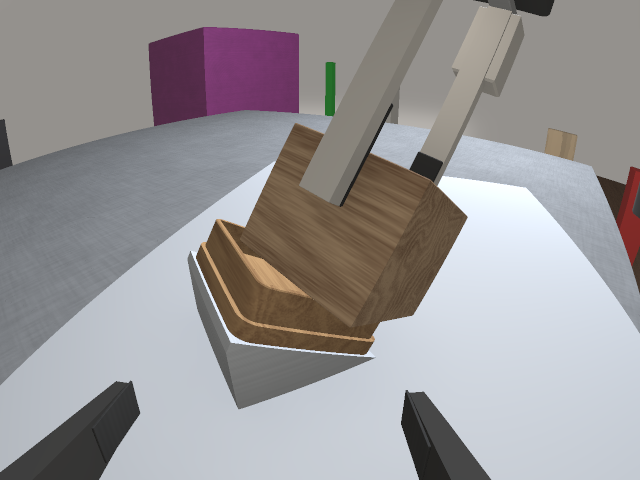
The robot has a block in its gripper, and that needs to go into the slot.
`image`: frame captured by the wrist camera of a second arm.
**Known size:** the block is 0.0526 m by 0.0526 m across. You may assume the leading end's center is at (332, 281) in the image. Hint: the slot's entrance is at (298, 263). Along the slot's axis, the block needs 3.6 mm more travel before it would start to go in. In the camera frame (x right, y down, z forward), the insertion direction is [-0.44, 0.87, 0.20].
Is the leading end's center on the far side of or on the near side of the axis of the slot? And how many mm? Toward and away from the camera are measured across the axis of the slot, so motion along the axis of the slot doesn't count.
near side, 13.8 mm
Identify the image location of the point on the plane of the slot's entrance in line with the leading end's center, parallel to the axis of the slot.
(327, 289)
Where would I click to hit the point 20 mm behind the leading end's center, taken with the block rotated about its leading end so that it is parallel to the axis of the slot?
(357, 233)
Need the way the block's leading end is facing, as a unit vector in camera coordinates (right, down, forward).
[-0.44, 0.87, 0.20]
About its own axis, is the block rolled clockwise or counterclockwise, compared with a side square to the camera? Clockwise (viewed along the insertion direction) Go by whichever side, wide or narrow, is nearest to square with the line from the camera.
clockwise
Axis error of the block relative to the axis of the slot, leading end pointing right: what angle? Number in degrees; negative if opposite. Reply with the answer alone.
0
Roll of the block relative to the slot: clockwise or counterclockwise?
counterclockwise
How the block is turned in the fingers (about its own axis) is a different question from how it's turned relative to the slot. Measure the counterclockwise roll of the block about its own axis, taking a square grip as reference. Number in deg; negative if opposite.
0
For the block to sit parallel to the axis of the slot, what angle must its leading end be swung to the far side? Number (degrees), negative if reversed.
0
